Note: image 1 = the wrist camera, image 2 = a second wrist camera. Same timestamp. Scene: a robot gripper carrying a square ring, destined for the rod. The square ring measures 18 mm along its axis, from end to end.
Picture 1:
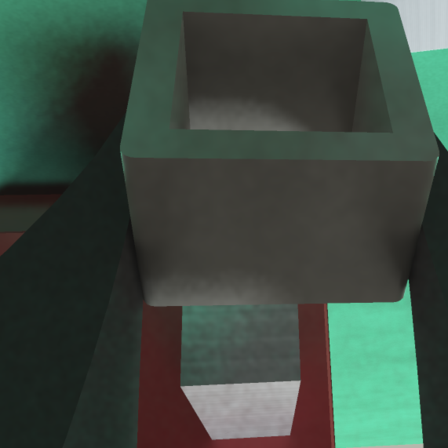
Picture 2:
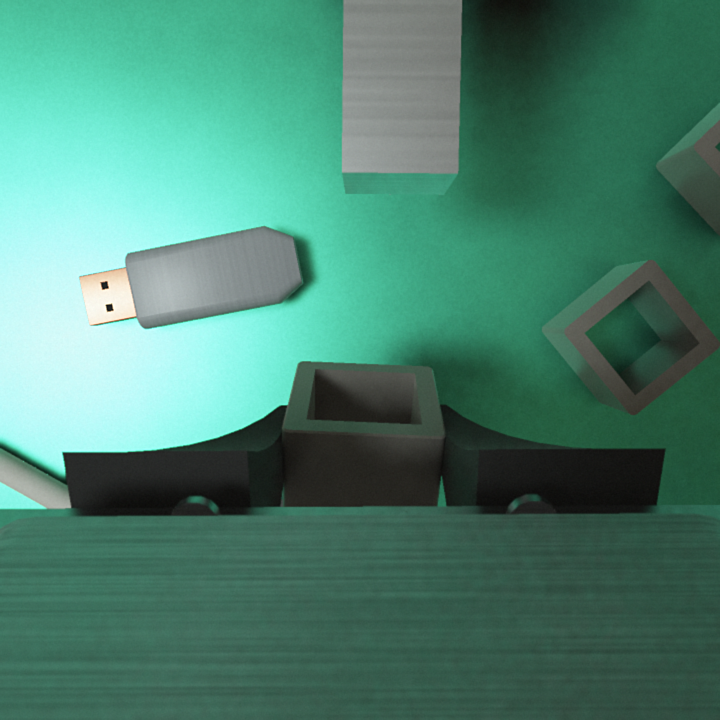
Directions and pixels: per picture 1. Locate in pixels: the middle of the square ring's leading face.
[273, 213]
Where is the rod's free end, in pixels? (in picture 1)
[240, 325]
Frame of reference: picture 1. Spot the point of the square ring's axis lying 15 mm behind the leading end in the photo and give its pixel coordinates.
[278, 96]
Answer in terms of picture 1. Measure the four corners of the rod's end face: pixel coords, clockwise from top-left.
[183, 272], [296, 269], [300, 380], [180, 386]
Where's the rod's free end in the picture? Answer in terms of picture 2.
[397, 184]
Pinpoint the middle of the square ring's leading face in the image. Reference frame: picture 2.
[364, 394]
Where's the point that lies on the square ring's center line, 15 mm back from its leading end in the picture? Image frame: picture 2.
[360, 470]
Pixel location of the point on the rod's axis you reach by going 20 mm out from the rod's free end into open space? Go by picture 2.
[395, 312]
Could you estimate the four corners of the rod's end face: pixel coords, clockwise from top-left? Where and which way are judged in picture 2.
[341, 172], [458, 173], [444, 194], [345, 193]
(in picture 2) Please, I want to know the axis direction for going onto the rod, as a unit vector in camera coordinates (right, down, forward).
[0.01, -1.00, -0.07]
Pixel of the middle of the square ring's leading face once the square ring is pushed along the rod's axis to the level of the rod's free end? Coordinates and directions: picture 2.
[367, 187]
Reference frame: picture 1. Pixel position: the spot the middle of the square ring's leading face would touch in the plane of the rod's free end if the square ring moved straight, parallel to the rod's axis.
[272, 305]
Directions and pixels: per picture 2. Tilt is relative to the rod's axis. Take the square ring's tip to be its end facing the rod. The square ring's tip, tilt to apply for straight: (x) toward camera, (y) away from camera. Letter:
y
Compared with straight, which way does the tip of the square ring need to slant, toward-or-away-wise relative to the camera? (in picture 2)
Away from the camera
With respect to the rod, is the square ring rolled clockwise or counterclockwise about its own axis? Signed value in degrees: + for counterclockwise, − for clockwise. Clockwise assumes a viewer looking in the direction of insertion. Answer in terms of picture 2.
0
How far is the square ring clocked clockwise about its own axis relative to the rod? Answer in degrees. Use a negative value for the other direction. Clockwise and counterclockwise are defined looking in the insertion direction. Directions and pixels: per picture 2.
0
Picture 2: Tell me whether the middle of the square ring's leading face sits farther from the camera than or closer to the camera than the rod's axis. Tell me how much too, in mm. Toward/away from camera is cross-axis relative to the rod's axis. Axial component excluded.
farther, 2.7 mm
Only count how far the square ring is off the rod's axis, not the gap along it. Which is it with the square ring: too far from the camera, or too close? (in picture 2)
Too far from the camera, 2.7 mm.
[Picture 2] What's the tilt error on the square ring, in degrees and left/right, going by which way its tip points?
2° right
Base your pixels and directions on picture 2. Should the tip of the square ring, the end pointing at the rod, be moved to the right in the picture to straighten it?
No
